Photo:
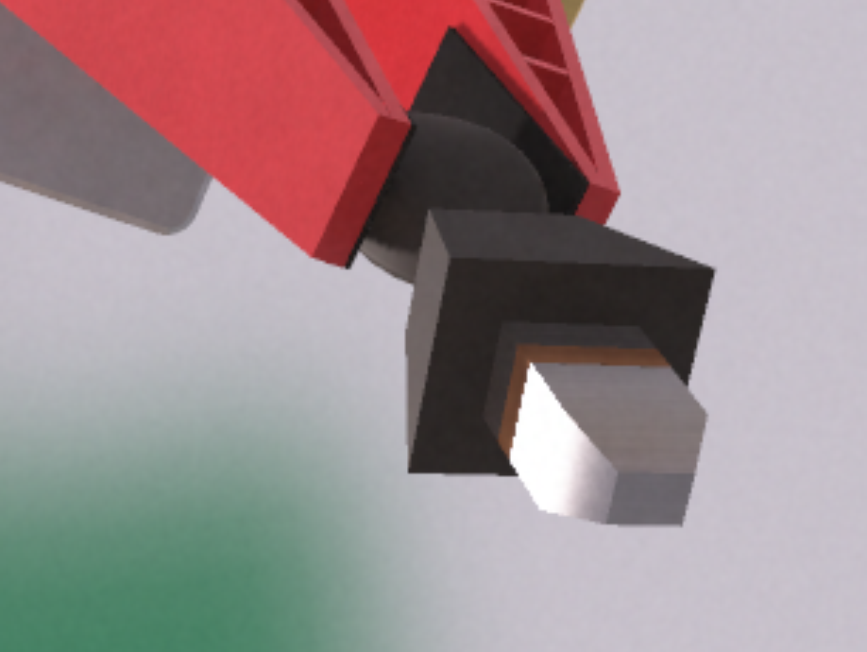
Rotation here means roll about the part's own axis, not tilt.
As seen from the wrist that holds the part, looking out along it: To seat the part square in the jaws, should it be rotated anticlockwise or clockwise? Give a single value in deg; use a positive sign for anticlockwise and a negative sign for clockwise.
15
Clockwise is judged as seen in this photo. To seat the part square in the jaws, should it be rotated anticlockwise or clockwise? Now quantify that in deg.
Clockwise, 15°
